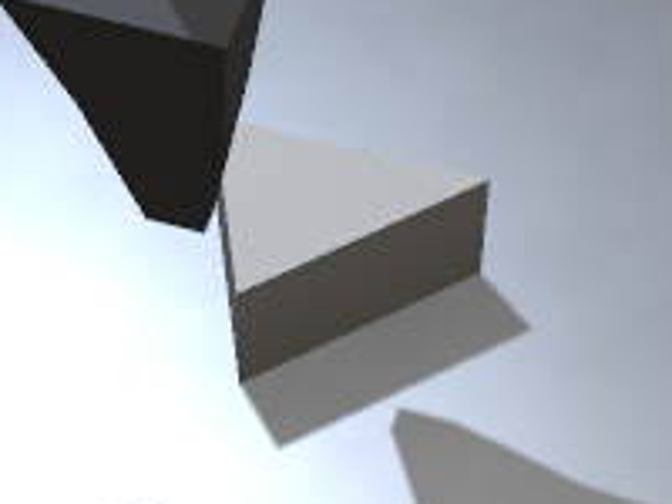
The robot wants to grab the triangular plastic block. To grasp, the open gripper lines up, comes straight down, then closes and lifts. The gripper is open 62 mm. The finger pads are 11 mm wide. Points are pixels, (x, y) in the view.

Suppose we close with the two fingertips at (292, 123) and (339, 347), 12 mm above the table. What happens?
It's held firmly, and lifts cleanly.
